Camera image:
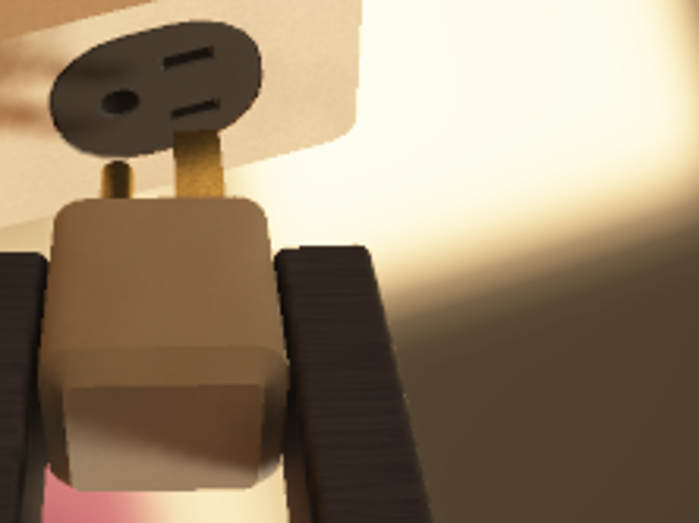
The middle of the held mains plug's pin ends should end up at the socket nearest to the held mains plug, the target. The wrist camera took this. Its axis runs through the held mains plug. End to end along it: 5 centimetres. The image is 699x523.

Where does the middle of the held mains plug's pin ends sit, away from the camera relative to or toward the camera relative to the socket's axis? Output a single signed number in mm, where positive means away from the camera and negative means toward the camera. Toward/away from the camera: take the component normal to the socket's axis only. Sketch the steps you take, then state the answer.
Leading end at (159, 171), socket at (157, 94)
Gap along the axis ≈ 13.2 mm
Pushed straight in, it lands at (139, 99)
Its miss has a component of 0.2 px away from the camera
Scale that way ≈ 4.07 px/mm
Offset = 0.2 / 4.07 = 0.0 mm
Final answer: 0.0
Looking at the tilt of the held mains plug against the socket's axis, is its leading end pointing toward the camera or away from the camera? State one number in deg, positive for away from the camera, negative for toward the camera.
23
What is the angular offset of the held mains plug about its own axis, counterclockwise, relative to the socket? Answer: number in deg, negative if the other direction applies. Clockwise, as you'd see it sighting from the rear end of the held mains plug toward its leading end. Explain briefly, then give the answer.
Across its leading end, its midline runs from (101, 172) to (217, 170)
Matched to the socket, that would run from (102, 179) to (216, 163)
So it's rolled about 8° clockwise
Final answer: -8
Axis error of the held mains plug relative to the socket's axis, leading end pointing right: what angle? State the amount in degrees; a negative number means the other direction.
8
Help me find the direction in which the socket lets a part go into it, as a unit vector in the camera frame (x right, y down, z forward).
[-0.21, -0.78, 0.59]
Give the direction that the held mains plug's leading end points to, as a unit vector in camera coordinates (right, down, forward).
[0.01, -0.53, 0.84]
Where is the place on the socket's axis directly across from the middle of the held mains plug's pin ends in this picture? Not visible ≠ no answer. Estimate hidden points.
(178, 165)
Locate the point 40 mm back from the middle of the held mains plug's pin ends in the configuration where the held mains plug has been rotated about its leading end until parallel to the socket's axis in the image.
(231, 432)
